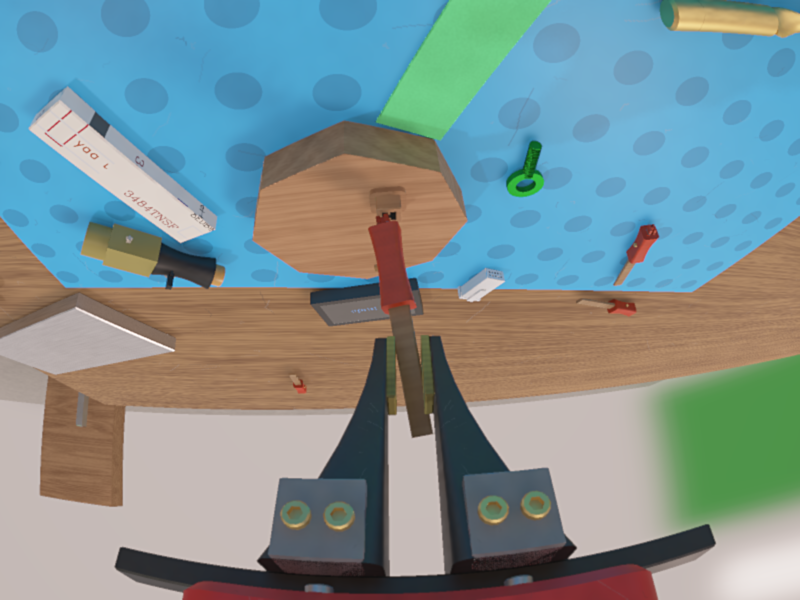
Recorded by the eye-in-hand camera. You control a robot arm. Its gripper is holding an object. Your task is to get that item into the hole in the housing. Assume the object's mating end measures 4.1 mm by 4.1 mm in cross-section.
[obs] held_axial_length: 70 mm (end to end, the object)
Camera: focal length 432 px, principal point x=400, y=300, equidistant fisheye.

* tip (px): x=382, y=217
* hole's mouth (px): x=389, y=216
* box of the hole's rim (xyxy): [382, 211, 396, 220]
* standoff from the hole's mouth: 1.7 mm
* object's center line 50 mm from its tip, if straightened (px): x=394, y=365
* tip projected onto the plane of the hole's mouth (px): x=382, y=213

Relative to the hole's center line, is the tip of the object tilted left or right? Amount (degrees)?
left, 5°

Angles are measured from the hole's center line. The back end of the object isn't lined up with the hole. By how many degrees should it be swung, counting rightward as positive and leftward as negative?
-5°

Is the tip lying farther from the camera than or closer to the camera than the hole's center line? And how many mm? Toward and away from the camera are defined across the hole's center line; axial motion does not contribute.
closer, 1.9 mm

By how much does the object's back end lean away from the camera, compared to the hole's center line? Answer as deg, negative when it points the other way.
4

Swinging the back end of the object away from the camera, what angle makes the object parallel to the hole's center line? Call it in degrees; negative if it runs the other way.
-4

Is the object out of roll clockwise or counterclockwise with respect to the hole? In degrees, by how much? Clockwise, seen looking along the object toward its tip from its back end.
Can't tell exactly from this view: probably between 6° counterclockwise and 40° counterclockwise. A closer look or another angle would help.

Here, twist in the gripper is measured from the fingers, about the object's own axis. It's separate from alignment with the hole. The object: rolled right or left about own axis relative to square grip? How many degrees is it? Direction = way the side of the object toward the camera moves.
Hard to tell from this view: somewhere between 29° left and 5° right. I'd look again from closer, or from another side.
